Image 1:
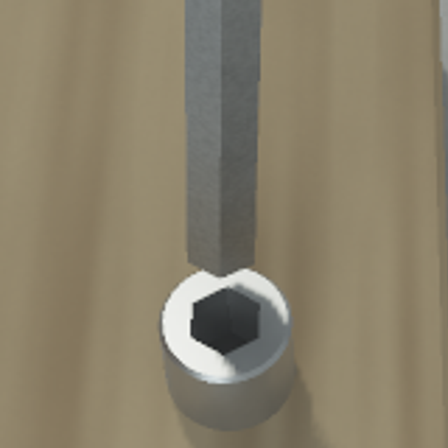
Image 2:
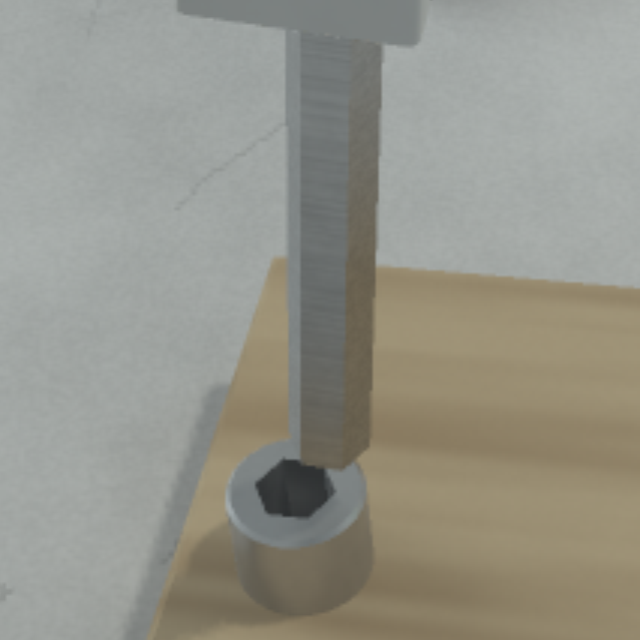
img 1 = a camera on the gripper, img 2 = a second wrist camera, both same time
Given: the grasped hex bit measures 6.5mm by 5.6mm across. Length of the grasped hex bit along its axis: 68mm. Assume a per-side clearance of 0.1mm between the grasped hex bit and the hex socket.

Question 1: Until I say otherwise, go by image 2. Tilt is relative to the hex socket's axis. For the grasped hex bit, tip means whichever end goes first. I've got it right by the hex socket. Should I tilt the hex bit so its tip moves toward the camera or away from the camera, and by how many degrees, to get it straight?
Tip toward the camera, 4.8°
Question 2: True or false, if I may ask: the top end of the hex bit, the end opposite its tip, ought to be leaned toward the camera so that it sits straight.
False
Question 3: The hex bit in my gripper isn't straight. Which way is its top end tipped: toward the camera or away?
Toward the camera.
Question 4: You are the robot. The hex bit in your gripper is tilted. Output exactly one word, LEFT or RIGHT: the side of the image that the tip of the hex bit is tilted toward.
LEFT
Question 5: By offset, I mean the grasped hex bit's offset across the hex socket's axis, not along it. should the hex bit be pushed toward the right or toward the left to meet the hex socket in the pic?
toward the left
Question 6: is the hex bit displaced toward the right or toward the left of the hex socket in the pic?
toward the right
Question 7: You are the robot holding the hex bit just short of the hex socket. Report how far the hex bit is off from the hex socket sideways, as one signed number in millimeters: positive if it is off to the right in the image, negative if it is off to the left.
+3.1 mm
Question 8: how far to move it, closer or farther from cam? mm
farther, 0.9 mm
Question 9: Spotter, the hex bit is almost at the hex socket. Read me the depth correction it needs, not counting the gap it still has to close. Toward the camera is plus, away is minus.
-0.9 mm
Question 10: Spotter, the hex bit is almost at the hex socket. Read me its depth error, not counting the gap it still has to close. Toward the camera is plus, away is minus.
+0.9 mm
